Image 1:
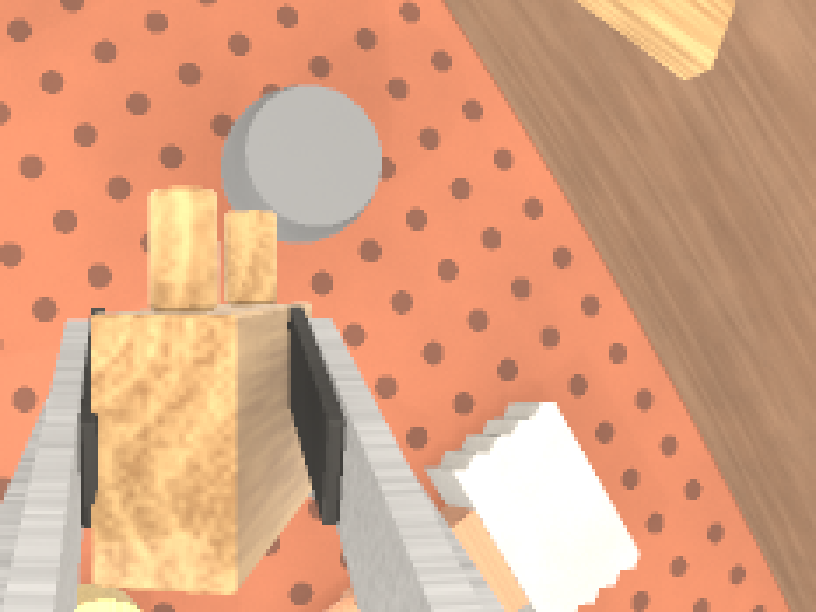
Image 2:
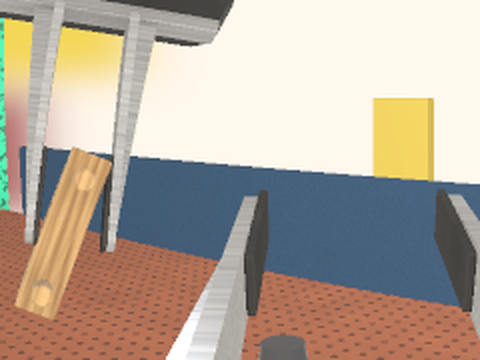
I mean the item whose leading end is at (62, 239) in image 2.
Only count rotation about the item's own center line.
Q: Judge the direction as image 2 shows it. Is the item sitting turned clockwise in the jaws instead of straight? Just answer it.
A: yes
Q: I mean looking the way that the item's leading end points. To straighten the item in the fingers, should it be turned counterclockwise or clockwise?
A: clockwise
